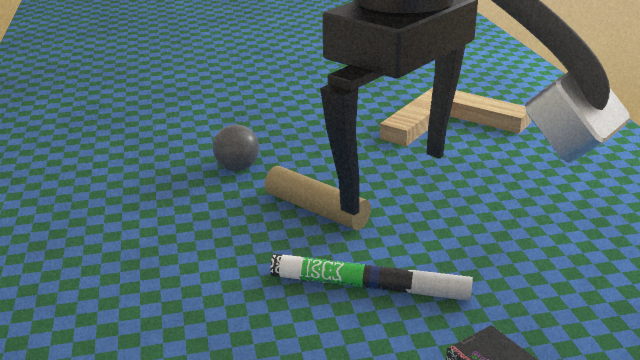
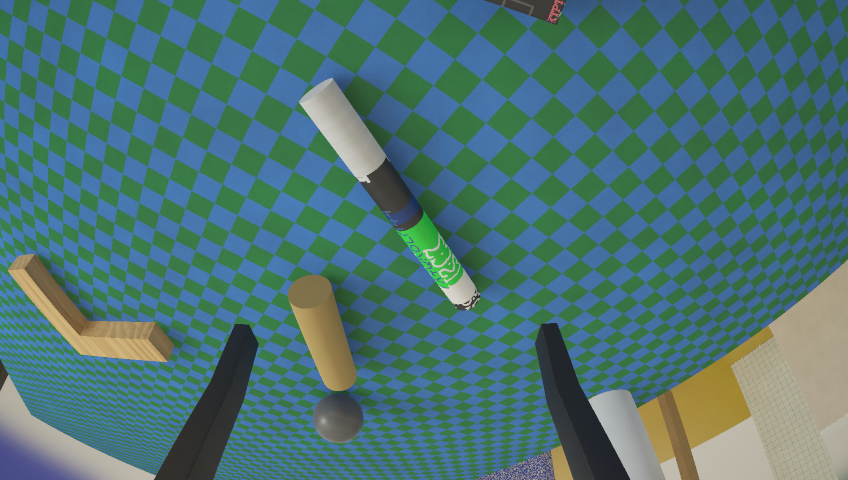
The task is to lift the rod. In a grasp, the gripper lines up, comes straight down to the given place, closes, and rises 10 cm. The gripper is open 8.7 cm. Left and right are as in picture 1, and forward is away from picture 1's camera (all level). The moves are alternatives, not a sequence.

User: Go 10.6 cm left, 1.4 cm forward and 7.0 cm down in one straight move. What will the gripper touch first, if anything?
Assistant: Nothing

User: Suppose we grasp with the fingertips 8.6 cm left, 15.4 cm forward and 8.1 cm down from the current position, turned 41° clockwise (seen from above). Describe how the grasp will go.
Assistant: A finger catches its edge, and pushes it aside.

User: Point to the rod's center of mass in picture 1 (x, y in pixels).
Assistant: [316, 196]
